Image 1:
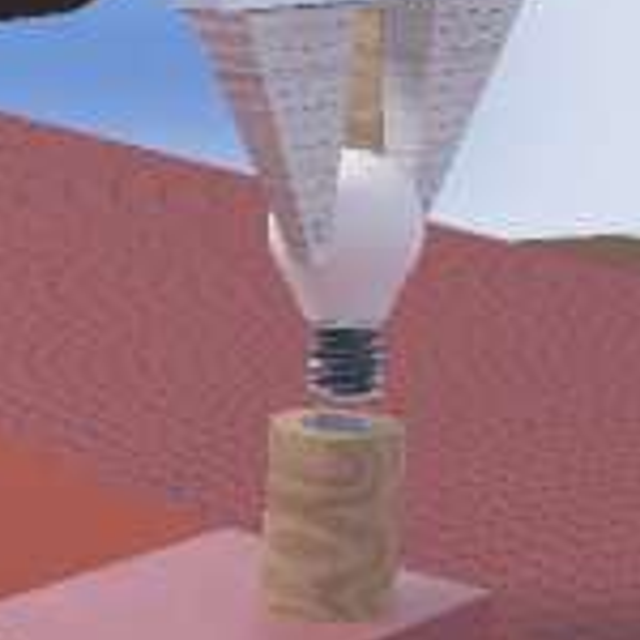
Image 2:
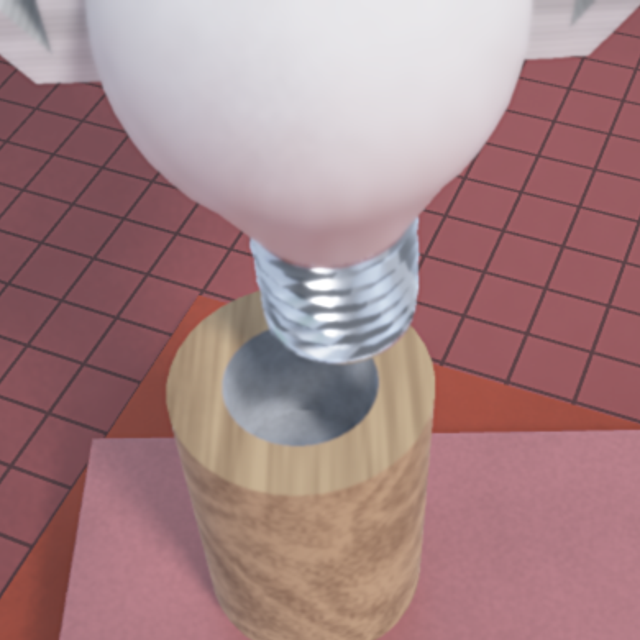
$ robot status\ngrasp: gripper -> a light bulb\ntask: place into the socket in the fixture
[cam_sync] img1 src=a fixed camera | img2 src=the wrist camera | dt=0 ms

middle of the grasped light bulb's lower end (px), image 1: (345, 395)
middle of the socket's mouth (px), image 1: (338, 423)
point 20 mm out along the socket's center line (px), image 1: (344, 317)
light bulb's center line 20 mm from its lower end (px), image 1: (345, 286)
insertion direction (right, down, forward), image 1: [-0.03, 0.98, 0.19]
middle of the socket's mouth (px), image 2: (300, 382)
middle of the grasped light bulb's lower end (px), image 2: (341, 304)
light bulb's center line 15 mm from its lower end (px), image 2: (328, 186)
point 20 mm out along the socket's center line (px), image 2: (286, 220)
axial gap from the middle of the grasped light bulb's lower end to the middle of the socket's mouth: 6.4 mm
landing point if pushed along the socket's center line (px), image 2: (342, 351)
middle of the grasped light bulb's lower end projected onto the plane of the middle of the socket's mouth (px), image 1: (343, 430)
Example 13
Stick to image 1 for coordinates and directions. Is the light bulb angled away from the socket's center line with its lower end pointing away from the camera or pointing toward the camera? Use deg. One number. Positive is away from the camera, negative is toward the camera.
-5
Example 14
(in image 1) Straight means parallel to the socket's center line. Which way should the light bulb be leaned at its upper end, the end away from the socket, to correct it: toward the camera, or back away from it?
Toward the camera
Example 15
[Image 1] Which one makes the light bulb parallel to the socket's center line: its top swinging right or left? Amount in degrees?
3° right
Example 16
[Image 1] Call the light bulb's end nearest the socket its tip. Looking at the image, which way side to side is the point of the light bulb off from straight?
Right
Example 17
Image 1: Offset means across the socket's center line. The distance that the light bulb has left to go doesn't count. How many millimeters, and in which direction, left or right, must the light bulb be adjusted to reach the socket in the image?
1.0 mm, left
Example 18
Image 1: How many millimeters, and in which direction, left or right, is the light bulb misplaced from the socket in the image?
1.0 mm, right
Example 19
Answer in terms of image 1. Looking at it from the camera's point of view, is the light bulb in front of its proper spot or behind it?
front
